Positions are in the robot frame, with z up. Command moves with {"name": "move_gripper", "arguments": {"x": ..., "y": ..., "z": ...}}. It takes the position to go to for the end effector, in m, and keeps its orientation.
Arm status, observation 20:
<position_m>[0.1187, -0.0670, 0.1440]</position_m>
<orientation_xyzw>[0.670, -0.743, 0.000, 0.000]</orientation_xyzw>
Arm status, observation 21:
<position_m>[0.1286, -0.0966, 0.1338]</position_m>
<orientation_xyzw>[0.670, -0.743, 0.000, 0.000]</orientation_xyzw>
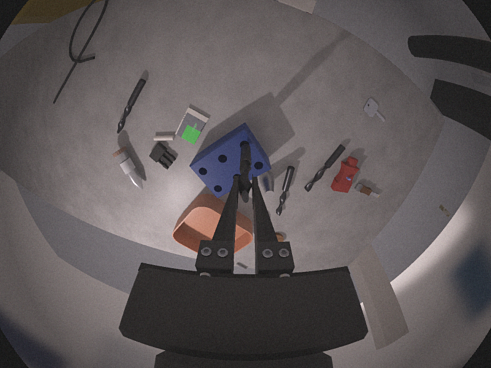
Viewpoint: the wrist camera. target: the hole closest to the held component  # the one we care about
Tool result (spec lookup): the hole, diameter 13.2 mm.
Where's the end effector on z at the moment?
0.1338
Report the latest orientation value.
[0.670, -0.743, 0.000, 0.000]
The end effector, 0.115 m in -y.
{"name": "move_gripper", "arguments": {"x": 0.1286, "y": -0.2116, "z": 0.1338}}
